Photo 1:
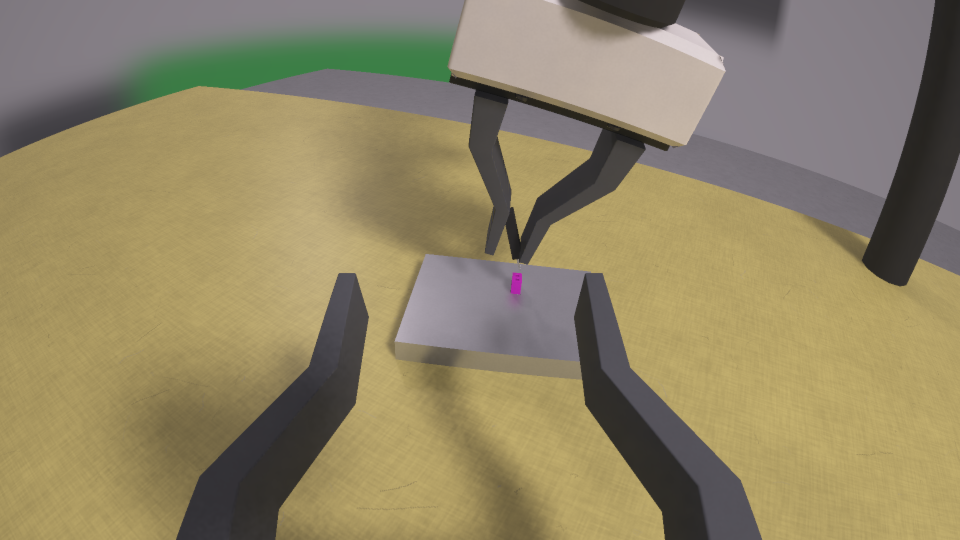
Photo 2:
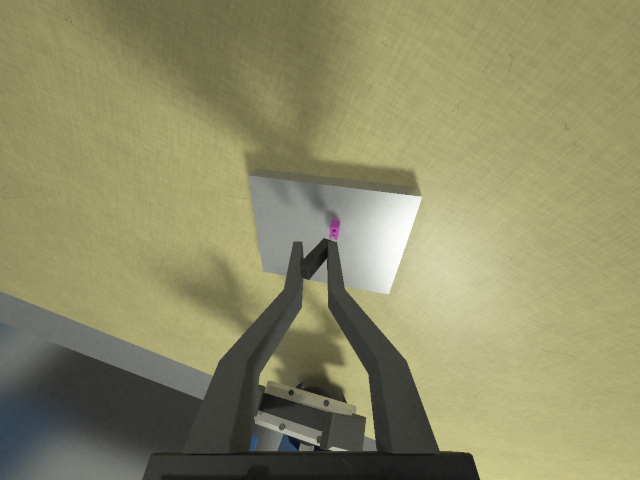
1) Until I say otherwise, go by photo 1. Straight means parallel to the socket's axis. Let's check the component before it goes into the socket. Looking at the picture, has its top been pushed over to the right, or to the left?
Left
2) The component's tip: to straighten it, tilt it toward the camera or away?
Away, by 3°.
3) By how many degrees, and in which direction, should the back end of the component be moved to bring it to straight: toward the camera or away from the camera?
3°, toward the camera
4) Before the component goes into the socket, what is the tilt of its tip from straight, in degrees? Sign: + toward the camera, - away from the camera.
+3°
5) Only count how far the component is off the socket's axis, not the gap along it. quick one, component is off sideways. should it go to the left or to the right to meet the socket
to the left
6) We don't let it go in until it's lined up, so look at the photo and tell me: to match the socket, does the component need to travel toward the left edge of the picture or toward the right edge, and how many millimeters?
Toward the left edge, 1 mm
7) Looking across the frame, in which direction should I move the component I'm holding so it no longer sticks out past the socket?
To the left.
